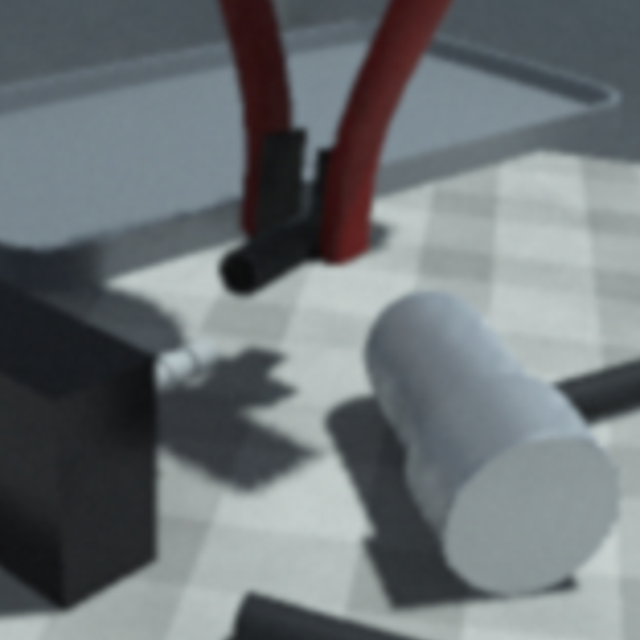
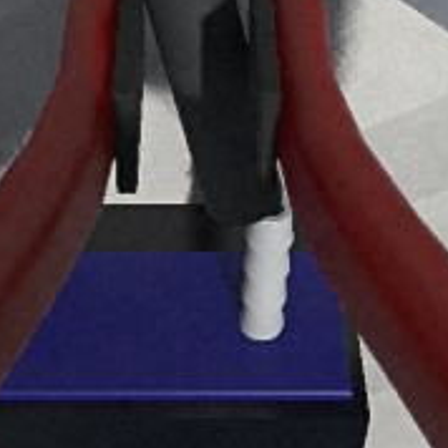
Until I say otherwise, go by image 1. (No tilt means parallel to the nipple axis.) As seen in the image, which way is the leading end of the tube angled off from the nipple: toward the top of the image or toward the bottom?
bottom
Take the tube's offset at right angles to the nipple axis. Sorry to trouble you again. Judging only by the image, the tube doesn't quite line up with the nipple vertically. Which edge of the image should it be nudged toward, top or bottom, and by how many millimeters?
Bottom, 11.0 mm
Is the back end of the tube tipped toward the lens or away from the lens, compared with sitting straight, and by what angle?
Away from the lens, 14.1°
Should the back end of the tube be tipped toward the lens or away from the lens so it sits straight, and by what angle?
Toward the lens, 14.1°
